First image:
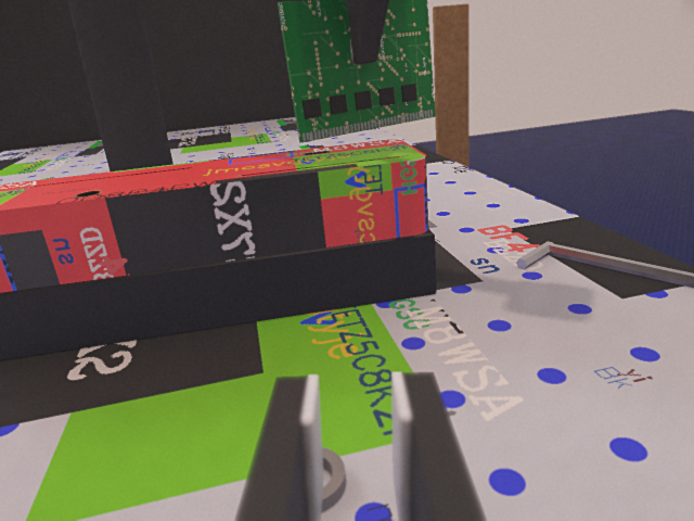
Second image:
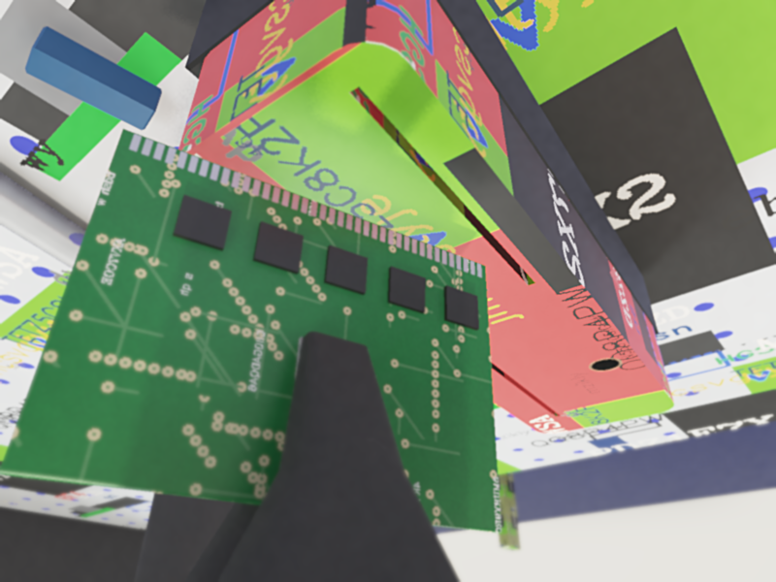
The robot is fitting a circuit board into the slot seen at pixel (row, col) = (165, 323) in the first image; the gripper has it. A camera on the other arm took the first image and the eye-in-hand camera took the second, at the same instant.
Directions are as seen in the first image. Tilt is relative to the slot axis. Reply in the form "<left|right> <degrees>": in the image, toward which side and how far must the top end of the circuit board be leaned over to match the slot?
right 2.2

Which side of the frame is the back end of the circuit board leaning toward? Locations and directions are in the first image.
Left

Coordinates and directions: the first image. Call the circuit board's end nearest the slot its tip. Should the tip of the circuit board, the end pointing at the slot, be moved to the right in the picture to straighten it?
No

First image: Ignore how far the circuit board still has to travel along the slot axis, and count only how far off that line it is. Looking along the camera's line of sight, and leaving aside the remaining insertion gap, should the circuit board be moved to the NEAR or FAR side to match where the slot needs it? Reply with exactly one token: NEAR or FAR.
NEAR

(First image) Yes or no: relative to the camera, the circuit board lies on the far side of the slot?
Yes

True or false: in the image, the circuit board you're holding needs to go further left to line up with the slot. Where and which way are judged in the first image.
True

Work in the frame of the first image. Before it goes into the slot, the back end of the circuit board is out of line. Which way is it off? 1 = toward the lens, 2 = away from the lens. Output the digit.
2

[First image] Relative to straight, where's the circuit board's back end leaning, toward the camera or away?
It's leaning away from the camera.
